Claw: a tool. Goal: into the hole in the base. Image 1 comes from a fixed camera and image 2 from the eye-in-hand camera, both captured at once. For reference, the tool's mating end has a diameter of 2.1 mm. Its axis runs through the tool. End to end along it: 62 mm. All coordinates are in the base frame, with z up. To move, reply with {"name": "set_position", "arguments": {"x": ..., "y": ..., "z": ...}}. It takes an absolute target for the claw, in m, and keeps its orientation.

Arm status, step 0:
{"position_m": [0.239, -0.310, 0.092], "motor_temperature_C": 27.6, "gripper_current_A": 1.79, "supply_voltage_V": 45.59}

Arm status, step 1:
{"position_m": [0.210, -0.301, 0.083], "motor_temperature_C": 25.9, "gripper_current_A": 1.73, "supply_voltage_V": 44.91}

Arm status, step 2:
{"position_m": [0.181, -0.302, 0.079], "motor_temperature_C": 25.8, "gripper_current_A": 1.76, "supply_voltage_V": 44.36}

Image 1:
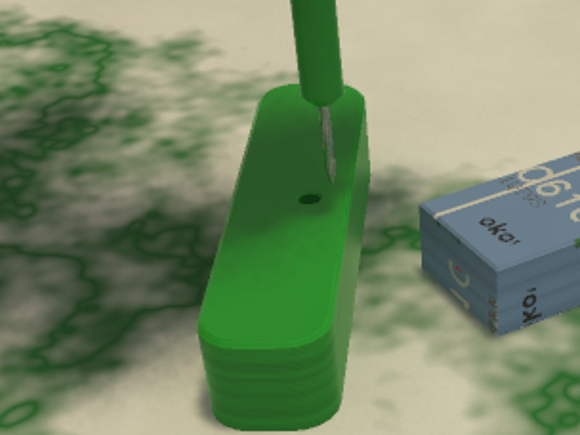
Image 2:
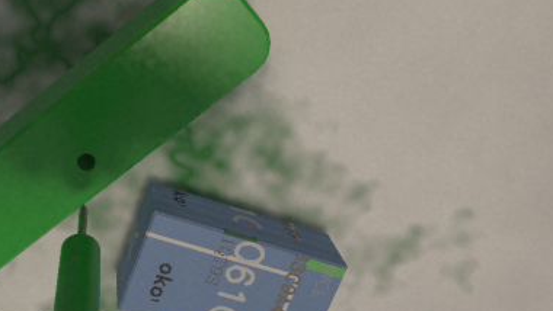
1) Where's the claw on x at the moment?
0.181

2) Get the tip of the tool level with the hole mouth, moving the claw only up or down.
{"name": "set_position", "arguments": {"x": 0.181, "y": -0.302, "z": 0.073}}
